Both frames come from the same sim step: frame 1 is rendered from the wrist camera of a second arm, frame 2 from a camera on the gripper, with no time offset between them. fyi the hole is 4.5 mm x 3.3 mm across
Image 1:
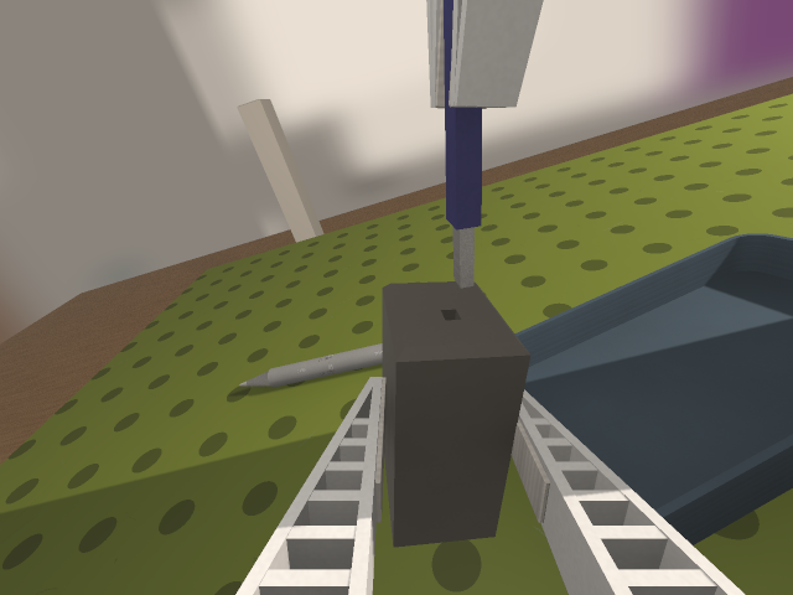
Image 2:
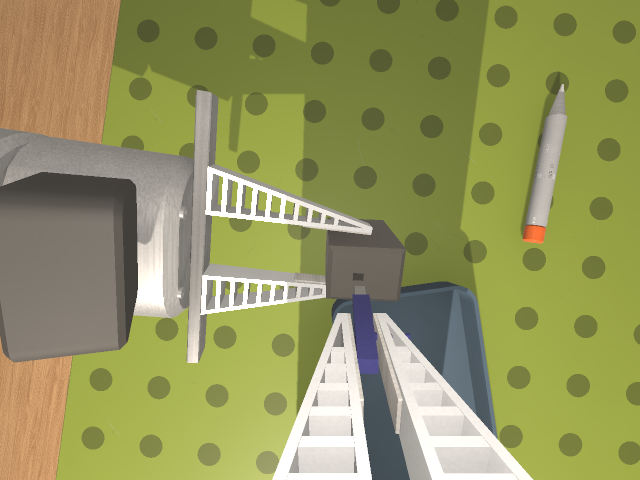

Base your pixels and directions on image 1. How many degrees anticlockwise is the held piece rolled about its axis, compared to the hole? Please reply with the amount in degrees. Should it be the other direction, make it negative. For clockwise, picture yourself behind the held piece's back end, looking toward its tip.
4.0
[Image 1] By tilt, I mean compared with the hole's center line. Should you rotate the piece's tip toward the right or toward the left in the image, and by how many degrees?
Toward the left, 5.1°
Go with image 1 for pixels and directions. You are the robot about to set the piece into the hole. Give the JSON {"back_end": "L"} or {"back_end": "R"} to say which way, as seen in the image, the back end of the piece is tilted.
{"back_end": "L"}
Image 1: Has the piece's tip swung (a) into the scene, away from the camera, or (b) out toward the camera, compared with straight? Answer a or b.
a
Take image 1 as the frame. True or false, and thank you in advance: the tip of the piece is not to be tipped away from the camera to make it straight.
True
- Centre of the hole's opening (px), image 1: (450, 314)
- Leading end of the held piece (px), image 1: (463, 282)
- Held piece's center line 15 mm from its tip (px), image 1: (463, 208)
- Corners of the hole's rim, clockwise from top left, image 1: (440, 310), (456, 309), (461, 319), (445, 320)
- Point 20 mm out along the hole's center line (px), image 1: (458, 217)
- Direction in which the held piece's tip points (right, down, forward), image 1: [0.10, 0.85, 0.51]
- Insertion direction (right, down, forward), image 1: [-0.01, 0.90, 0.43]
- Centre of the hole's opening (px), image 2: (358, 276)
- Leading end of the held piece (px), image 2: (359, 288)
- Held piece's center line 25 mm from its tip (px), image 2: (362, 314)
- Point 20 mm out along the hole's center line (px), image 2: (364, 299)
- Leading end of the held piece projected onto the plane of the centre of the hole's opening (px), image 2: (357, 281)
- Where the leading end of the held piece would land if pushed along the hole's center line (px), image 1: (460, 314)
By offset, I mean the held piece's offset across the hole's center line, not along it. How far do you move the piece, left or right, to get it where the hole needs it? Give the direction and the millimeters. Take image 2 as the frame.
0.7 mm right
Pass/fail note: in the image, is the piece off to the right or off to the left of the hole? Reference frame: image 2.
Off to the left
